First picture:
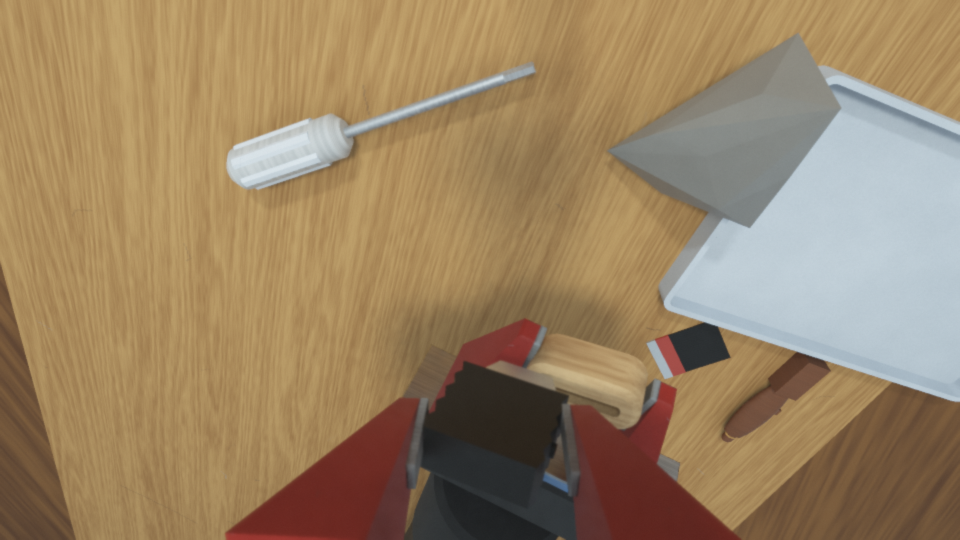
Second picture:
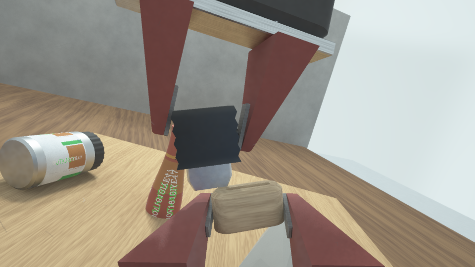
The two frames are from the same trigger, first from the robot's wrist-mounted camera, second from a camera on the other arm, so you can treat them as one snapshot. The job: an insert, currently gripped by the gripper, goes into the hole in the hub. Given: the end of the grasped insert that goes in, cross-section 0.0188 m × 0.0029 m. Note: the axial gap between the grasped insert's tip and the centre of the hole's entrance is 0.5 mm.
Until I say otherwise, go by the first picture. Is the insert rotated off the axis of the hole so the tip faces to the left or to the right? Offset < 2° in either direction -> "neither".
neither

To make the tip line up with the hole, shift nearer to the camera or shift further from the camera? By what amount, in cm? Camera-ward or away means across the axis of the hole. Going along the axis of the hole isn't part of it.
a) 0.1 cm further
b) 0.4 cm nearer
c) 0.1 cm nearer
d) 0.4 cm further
a

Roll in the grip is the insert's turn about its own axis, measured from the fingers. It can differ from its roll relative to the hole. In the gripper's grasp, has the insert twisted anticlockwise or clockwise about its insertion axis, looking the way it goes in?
Clockwise

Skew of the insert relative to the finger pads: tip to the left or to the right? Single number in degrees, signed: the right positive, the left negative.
19

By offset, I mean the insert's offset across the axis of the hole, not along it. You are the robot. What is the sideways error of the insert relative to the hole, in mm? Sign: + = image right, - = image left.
-16 mm

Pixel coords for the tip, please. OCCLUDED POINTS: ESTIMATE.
(524, 371)

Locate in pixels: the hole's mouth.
(581, 401)

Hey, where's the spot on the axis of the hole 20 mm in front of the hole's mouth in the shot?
(562, 457)

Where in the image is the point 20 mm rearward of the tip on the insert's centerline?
(498, 423)

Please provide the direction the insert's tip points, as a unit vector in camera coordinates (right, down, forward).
[0.36, -0.42, 0.83]

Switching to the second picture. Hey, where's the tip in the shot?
(211, 187)

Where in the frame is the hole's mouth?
(248, 186)

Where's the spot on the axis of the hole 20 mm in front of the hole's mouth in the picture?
(244, 139)

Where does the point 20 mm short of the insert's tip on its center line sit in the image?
(206, 141)

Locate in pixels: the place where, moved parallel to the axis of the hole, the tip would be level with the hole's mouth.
(211, 188)

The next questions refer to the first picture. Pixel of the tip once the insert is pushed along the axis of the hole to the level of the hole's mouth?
(525, 370)

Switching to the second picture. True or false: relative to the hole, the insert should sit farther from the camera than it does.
False

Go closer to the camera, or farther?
Closer.
